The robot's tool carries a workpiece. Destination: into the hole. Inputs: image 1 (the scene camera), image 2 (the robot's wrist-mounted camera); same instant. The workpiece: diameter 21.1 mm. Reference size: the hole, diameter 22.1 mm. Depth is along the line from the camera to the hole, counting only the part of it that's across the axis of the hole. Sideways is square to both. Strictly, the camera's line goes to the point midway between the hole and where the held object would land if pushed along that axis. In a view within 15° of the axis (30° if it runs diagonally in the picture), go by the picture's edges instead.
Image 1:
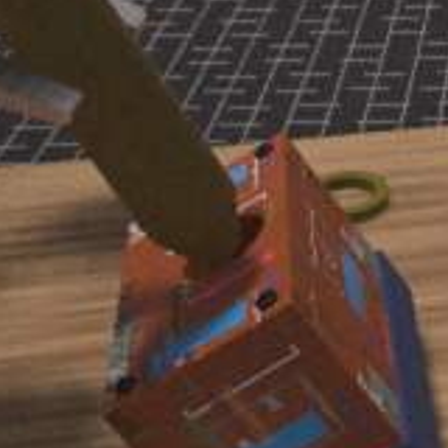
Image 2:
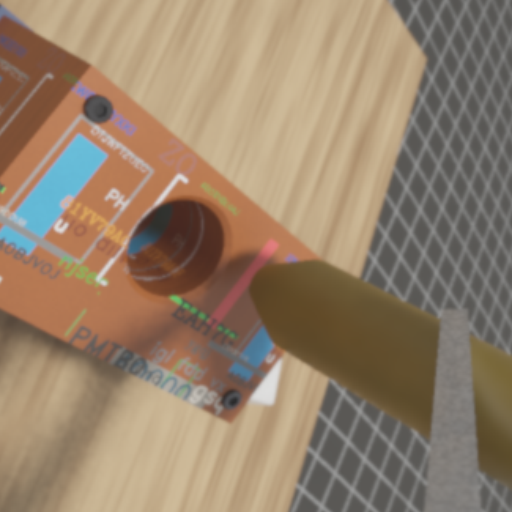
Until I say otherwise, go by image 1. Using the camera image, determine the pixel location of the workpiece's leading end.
(220, 251)
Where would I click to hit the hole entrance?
(220, 243)
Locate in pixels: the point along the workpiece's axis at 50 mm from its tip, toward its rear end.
(99, 80)
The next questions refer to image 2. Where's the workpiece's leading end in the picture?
(266, 284)
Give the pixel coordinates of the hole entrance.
(180, 251)
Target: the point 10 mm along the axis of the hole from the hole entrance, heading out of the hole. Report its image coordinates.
(203, 269)
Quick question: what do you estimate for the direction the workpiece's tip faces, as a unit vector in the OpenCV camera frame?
[-0.76, -0.38, 0.53]
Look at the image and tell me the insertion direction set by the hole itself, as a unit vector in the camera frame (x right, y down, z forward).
[-0.67, -0.42, 0.61]
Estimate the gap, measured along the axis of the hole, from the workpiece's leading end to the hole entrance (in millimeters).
7.0 mm
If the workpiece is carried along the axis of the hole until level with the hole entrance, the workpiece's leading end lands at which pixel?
(249, 272)
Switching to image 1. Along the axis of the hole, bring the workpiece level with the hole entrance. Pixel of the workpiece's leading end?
(238, 273)
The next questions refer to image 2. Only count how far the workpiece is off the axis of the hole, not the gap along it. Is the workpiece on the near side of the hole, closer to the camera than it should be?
No
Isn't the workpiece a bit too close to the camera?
No
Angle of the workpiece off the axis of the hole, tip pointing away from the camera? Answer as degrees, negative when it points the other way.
-5
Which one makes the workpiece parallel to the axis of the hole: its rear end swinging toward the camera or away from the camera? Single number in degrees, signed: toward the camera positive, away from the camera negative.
5
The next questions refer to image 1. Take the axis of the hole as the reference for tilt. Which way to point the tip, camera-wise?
Toward the camera.
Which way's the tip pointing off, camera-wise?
Away from the camera.
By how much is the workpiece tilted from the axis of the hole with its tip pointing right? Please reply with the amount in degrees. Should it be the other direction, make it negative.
-3
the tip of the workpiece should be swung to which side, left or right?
right
